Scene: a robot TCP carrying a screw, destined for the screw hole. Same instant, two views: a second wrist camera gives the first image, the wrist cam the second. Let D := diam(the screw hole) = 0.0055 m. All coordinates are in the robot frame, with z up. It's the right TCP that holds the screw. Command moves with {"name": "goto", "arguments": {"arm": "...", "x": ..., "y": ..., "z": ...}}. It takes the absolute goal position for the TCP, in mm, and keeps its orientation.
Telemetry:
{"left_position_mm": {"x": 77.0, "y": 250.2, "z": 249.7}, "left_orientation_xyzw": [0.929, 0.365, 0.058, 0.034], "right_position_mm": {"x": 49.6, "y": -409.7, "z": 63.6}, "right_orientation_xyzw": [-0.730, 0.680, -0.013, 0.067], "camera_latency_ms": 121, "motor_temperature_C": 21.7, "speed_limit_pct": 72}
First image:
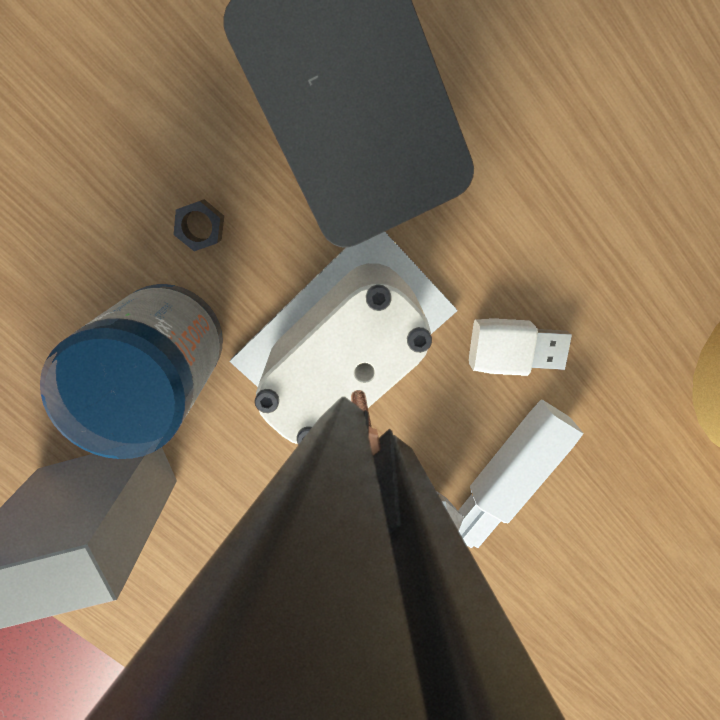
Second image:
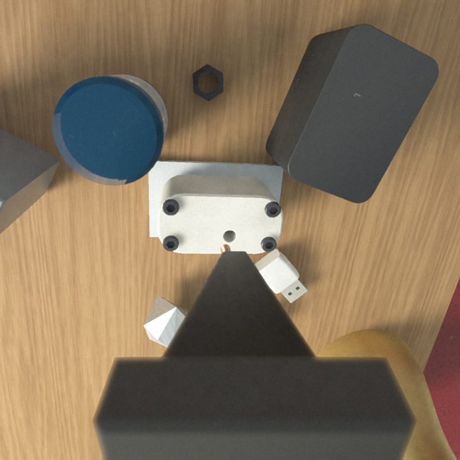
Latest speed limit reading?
72%
